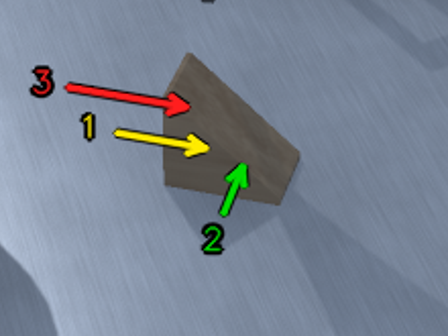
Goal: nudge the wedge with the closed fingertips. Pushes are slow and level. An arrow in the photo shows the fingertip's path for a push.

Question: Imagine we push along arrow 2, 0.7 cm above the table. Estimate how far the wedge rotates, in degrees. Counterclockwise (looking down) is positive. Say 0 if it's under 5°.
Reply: 23
